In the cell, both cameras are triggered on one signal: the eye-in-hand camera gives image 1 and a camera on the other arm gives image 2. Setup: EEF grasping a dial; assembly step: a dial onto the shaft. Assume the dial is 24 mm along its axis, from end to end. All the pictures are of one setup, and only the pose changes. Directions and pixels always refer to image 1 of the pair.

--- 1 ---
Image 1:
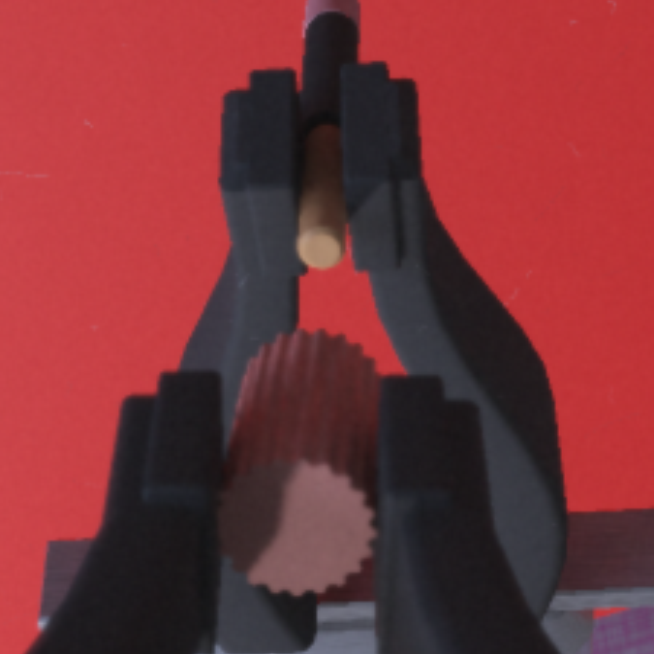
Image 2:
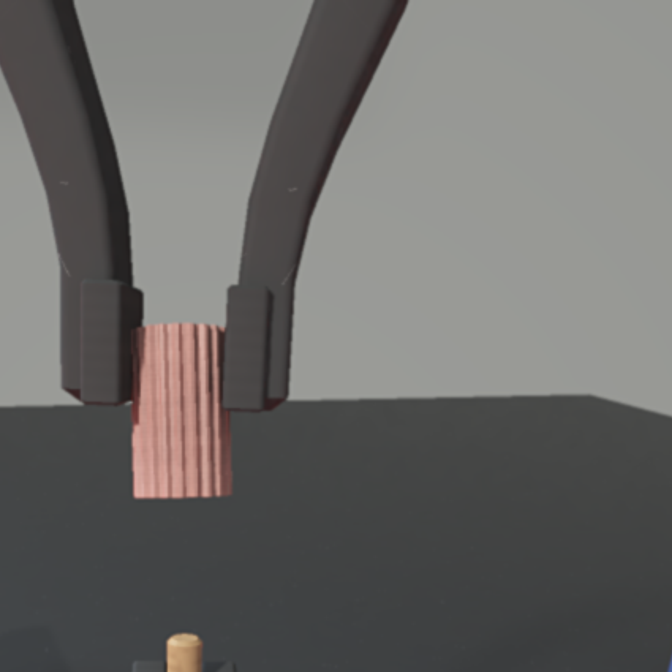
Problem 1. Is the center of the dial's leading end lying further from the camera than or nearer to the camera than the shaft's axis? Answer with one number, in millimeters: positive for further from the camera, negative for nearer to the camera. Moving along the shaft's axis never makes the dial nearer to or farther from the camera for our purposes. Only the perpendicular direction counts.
3

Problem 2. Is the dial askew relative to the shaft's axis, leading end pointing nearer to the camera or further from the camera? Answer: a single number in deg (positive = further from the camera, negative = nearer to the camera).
5

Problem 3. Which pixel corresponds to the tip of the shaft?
[322, 250]

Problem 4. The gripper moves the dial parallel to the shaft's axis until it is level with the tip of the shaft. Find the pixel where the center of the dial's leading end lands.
[319, 273]

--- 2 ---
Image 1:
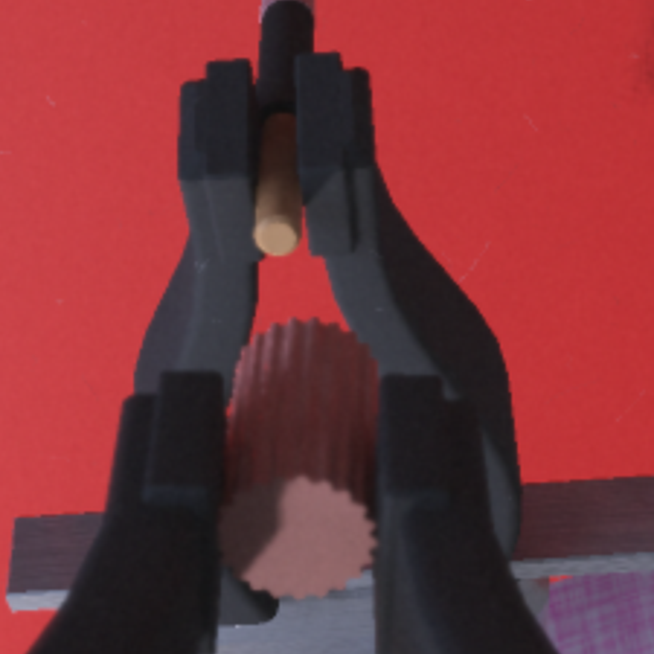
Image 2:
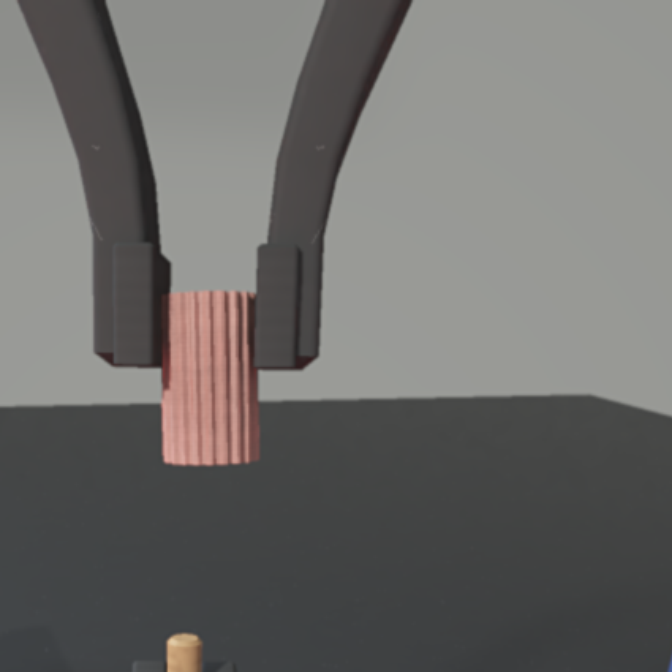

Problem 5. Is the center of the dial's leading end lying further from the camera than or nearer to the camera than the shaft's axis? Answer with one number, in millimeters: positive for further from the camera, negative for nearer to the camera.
-1

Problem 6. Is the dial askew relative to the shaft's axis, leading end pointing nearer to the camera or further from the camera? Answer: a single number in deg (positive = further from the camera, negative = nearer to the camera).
-1

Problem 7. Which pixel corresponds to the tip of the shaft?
[278, 238]

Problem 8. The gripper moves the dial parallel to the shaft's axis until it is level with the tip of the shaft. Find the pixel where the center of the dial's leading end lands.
[309, 232]

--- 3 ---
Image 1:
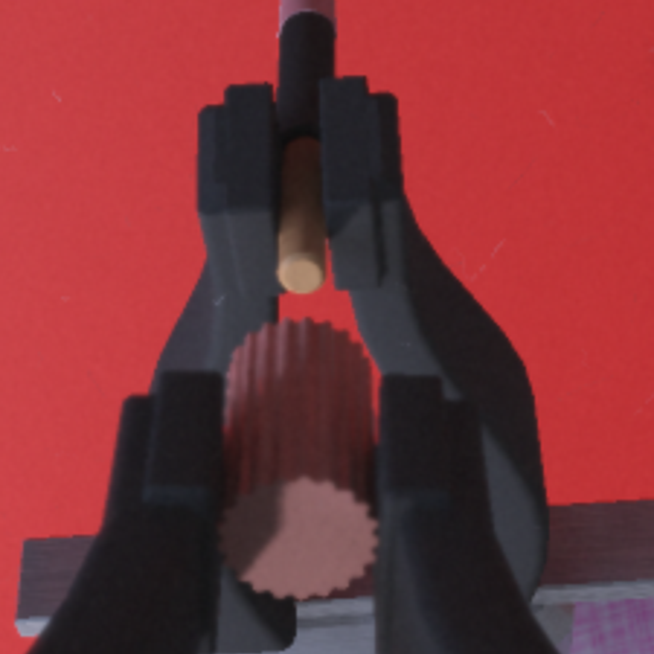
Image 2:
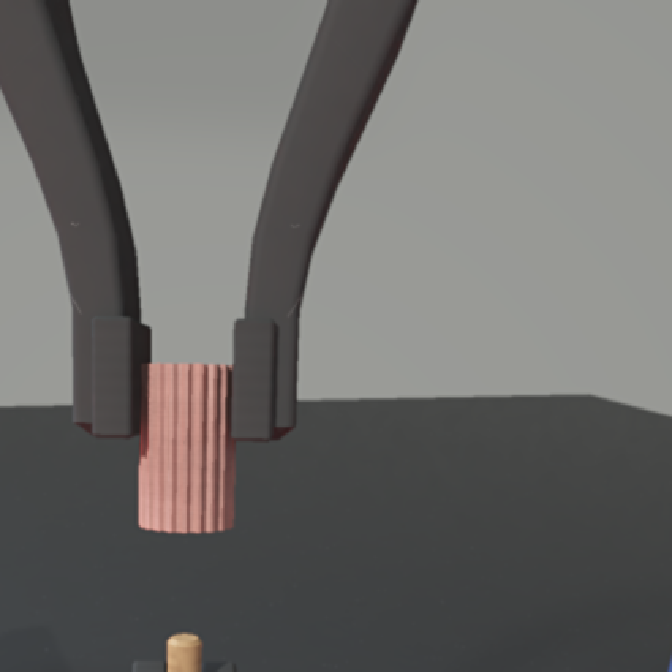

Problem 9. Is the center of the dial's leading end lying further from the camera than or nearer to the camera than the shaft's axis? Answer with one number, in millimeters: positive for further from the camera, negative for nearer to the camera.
0

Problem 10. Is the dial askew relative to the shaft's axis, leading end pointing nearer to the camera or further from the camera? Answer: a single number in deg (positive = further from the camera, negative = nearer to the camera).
0

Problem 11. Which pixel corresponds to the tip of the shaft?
[302, 276]

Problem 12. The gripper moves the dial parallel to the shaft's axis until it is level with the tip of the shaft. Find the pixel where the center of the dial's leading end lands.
[302, 276]
